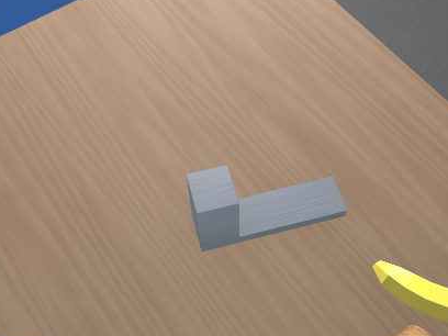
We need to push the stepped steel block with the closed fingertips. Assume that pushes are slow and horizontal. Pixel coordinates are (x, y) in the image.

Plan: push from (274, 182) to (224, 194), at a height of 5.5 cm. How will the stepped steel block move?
It slides along with almost no turn.
